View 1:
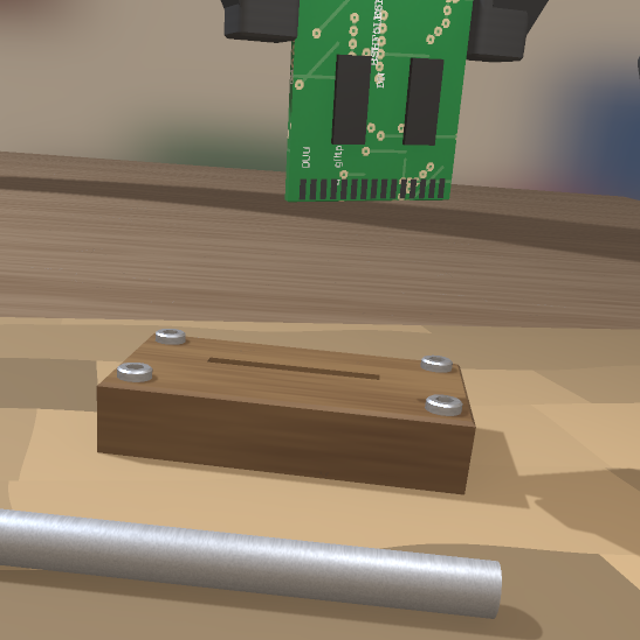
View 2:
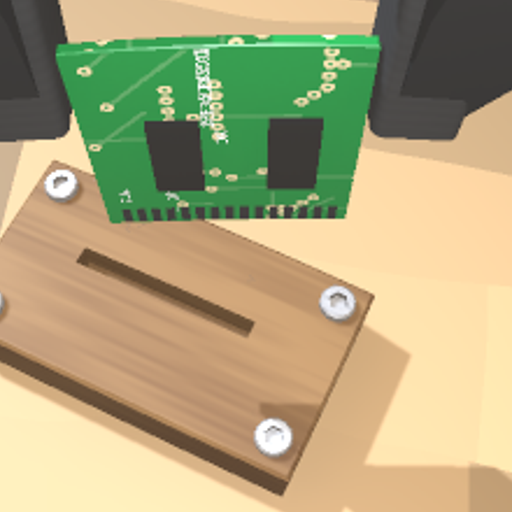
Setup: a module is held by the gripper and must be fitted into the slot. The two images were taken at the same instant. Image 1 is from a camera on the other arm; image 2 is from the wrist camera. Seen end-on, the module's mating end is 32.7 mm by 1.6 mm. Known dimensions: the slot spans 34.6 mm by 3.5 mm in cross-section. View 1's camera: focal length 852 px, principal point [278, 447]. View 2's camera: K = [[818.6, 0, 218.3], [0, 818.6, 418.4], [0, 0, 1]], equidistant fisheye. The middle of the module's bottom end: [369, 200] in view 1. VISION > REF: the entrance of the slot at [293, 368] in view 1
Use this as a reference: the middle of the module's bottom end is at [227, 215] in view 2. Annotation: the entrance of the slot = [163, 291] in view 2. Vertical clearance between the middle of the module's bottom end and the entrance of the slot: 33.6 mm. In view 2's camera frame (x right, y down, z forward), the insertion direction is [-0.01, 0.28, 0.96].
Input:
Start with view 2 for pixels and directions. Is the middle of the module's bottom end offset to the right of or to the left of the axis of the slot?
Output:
right
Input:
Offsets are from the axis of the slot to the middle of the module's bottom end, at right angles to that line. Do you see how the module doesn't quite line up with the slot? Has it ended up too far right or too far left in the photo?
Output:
It's ended up too far right.
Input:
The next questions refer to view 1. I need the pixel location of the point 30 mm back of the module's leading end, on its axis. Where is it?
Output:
[383, 20]
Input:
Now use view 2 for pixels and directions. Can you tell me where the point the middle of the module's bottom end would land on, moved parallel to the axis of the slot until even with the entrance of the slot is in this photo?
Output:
[224, 312]
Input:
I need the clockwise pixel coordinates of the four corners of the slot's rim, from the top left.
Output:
[85, 247], [255, 322], [247, 338], [75, 262]
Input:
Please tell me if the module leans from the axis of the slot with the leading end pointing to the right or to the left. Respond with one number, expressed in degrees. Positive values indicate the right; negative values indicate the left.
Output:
3
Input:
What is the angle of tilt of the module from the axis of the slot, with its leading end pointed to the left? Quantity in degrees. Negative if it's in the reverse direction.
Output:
-3
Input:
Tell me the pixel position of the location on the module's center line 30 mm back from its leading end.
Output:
[219, 83]
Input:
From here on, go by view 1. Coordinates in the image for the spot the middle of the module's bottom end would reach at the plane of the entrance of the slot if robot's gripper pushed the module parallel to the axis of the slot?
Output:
[350, 373]
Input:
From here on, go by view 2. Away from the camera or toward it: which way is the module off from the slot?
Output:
toward
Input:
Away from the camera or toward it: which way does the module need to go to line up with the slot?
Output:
away
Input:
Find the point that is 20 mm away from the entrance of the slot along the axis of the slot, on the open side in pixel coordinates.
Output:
[156, 236]
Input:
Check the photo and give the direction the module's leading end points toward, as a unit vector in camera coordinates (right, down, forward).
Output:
[0.04, 0.25, 0.97]
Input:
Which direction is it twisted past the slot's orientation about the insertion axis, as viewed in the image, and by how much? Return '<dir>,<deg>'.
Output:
counterclockwise,26
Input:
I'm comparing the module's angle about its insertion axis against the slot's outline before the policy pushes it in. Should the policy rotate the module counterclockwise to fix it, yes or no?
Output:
No.
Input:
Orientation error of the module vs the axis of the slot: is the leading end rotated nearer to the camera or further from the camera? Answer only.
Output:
further
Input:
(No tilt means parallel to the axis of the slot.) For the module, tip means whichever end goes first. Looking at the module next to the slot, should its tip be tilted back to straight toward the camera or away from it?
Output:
Its tip should be tilted back toward the camera.
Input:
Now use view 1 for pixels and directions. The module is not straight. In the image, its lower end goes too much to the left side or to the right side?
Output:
right
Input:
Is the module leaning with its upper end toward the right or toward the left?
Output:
Its upper end is leaning toward the left.
